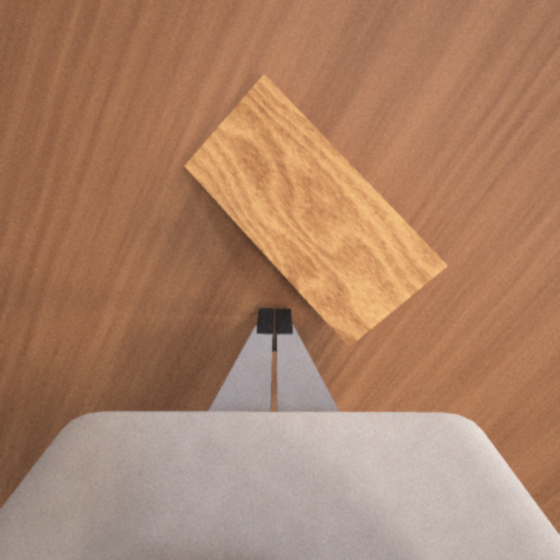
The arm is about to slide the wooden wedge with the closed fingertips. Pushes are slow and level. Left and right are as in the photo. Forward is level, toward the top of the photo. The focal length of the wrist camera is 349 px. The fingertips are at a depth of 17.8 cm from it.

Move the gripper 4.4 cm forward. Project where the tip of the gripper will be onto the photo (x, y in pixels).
(274, 231)

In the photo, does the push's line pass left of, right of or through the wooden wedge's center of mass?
Left of it

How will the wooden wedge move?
It slides, and turns clockwise by about 20° (seen from above).
